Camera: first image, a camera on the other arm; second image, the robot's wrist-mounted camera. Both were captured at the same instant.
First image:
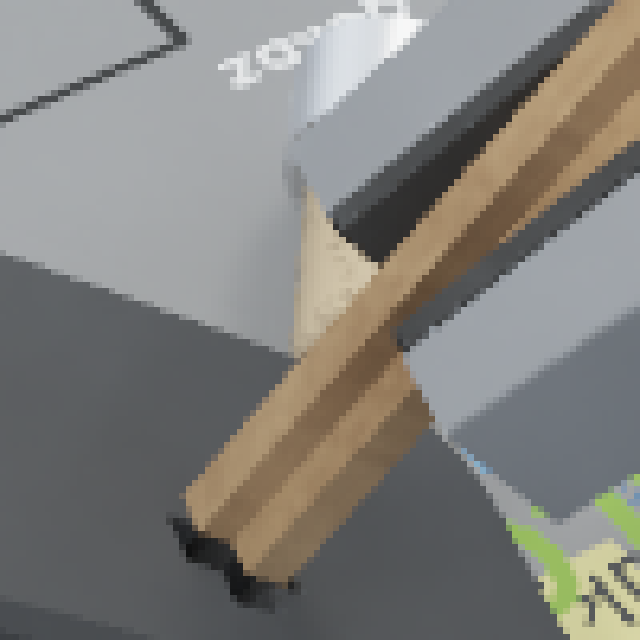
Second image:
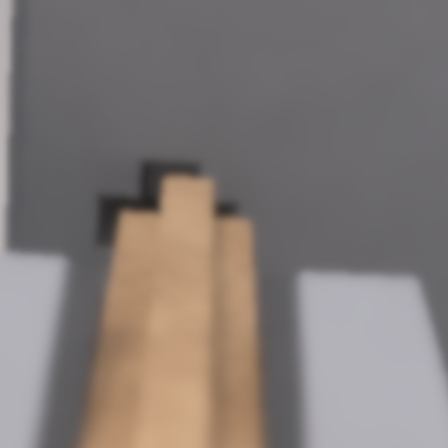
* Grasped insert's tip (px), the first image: (243, 530)
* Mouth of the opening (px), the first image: (236, 554)
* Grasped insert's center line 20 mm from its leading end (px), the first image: (420, 331)
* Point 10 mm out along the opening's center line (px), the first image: (322, 456)
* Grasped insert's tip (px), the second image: (184, 237)
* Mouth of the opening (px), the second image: (166, 226)
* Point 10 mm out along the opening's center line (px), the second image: (161, 277)
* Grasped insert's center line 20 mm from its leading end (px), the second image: (177, 354)
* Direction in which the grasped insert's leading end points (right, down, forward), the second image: [0.01, -0.23, 0.97]
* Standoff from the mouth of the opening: 1.1 mm
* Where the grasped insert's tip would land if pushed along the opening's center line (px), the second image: (185, 232)
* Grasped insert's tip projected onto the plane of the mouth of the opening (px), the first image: (234, 540)
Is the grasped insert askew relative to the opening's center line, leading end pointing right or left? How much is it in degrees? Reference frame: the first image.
0°
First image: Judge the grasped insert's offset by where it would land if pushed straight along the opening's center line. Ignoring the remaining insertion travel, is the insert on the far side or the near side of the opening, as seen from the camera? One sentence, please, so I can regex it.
It is on the far side.
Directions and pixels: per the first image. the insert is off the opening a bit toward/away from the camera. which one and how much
away, 1.3 mm
